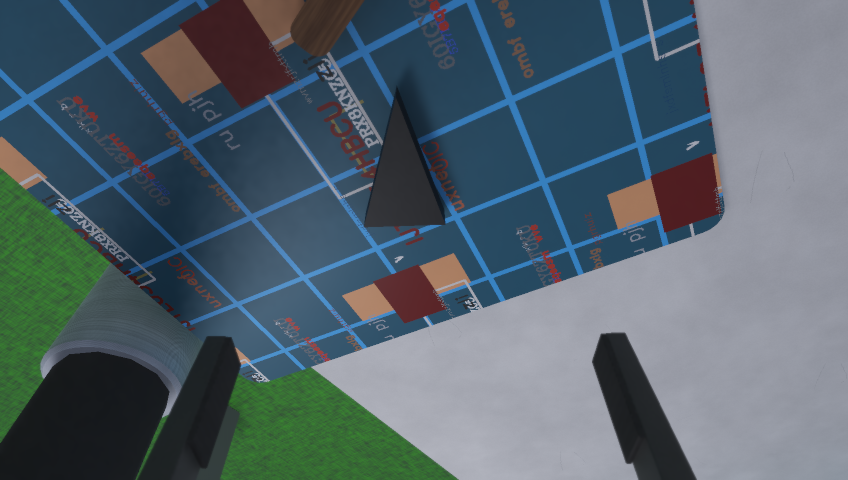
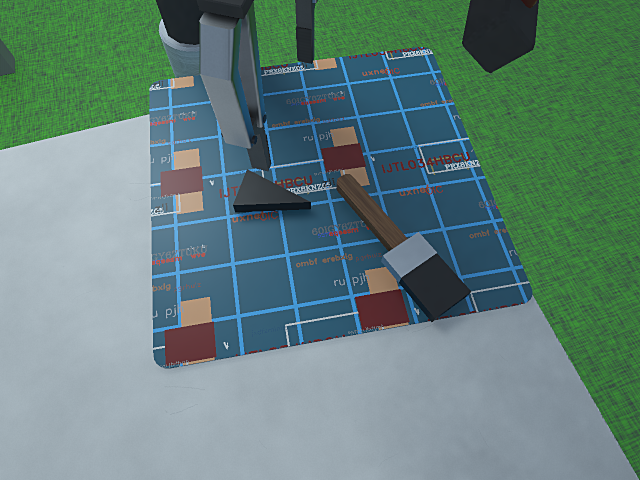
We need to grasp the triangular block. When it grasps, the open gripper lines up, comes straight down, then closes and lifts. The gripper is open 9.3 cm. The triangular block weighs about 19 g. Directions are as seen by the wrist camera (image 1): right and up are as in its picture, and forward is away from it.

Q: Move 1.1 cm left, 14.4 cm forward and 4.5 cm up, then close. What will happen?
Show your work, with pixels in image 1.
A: Open fingertips: (313, 209) and (485, 208)
Their height above the table: 0.4 cm
Way in: clear.
The fingers overlap it by 1.0 cm from their tips.
Width at the pads: 4.3 cm
Once gripped, the pads press on it head-on.
Weight: about 19 g
Center of mass: (402, 180), 2.1 cm horizontally from the middle of where it's gripped
The pads can hold that.
Answer: It's held firmly, and lifts cleanly.
